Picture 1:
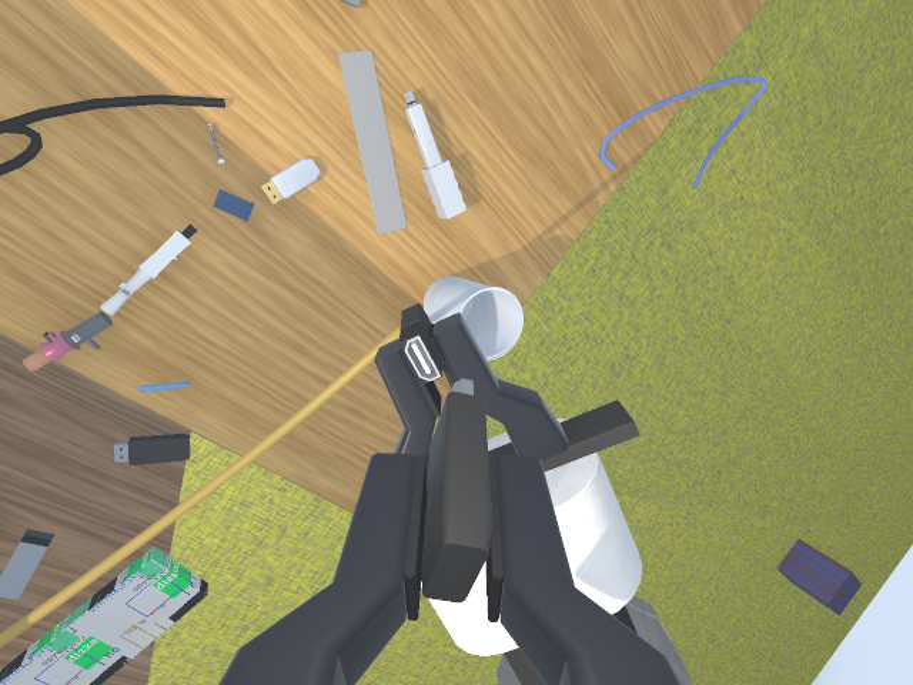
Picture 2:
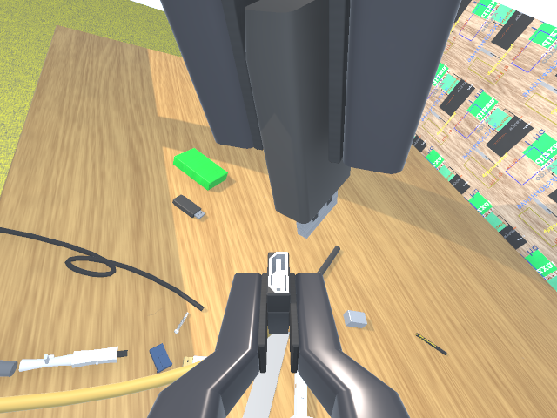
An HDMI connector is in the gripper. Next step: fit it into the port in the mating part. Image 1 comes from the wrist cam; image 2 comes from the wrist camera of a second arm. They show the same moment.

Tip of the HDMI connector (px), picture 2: [315, 217]
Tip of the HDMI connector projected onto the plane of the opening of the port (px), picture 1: [451, 353]

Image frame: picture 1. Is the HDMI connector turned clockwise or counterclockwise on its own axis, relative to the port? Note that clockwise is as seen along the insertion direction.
Clockwise
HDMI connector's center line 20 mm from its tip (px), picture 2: [312, 153]
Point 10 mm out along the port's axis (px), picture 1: [421, 376]
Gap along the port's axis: 25.9 mm
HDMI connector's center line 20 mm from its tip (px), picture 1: [456, 456]
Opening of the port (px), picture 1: [421, 360]
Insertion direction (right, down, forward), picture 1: [-0.07, -0.44, 0.90]
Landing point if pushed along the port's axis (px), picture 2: [308, 276]
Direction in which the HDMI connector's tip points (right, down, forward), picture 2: [0.12, 0.67, 0.73]
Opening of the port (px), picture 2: [278, 271]

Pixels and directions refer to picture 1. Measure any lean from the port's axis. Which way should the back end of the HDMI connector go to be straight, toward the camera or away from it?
Toward the camera, by 7°.

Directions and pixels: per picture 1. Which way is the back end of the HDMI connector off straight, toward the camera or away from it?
Away from the camera, by 7°.

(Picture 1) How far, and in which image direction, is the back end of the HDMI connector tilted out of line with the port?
5° to the left
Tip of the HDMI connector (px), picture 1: [457, 398]

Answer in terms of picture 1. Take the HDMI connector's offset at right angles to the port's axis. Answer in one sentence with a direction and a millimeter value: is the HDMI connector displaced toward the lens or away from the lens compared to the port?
It is displaced 1.9 mm toward the lens.

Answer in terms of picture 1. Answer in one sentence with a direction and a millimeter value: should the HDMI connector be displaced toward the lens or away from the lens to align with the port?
It should be displaced 1.9 mm away from the lens.
